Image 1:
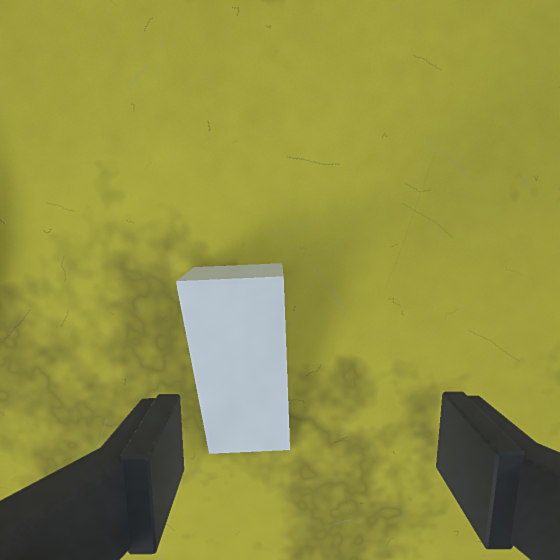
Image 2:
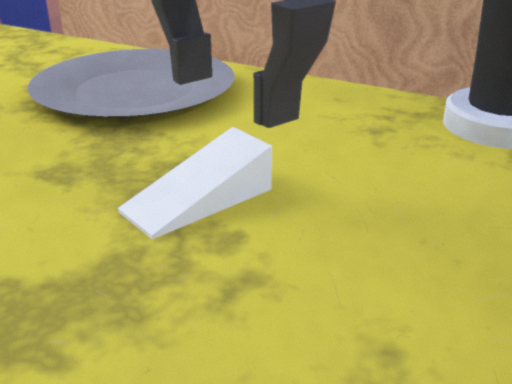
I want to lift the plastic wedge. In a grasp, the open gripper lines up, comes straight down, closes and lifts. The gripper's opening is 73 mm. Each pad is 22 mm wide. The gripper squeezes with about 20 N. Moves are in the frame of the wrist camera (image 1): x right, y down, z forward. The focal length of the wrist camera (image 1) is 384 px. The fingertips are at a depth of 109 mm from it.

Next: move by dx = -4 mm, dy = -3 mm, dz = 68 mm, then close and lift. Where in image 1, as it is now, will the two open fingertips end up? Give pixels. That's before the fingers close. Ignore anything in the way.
(211, 368) and (369, 367)

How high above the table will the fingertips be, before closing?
9 mm

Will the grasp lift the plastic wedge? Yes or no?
No

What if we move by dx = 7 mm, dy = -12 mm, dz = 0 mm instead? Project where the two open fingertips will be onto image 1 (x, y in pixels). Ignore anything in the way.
(207, 389) and (462, 387)

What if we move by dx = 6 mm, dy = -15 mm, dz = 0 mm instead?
(203, 380) and (458, 378)
